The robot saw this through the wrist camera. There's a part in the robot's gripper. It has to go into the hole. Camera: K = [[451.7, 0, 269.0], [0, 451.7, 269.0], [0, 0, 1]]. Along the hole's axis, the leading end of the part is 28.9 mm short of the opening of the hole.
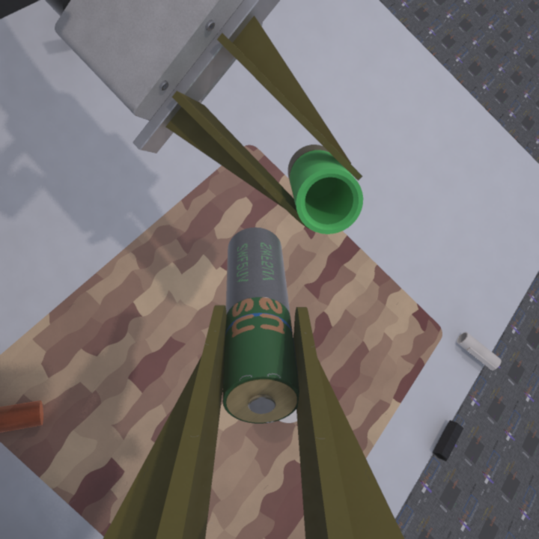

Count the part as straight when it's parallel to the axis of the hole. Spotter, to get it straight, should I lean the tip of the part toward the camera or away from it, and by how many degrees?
Away from the camera, 15°
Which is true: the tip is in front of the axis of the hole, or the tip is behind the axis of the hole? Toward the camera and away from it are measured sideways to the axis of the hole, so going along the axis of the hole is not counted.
Behind
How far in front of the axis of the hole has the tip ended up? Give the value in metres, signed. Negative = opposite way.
-0.0032
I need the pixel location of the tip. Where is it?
(254, 249)
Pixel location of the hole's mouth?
(329, 202)
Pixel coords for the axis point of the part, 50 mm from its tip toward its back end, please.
(259, 346)
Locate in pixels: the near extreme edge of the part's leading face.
(248, 227)
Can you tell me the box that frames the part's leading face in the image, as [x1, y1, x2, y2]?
[227, 226, 281, 270]
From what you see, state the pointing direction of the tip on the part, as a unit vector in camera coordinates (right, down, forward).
[-0.05, -0.62, 0.78]
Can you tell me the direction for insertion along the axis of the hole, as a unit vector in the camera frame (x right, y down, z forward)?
[-0.02, -0.40, 0.92]
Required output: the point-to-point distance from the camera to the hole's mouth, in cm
20.2 cm
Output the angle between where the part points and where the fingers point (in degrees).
11°
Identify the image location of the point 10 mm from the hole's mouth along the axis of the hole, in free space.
(333, 208)
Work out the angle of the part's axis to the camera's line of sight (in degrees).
36°
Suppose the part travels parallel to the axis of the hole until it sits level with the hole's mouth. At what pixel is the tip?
(255, 226)
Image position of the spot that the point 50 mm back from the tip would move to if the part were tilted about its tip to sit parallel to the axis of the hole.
(252, 312)
